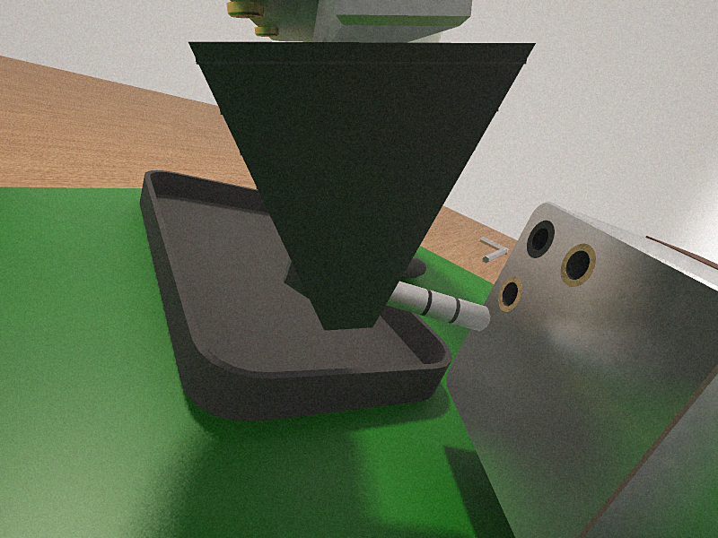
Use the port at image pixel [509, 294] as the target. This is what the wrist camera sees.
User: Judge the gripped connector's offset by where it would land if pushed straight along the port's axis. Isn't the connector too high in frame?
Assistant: No
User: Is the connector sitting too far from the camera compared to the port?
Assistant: No
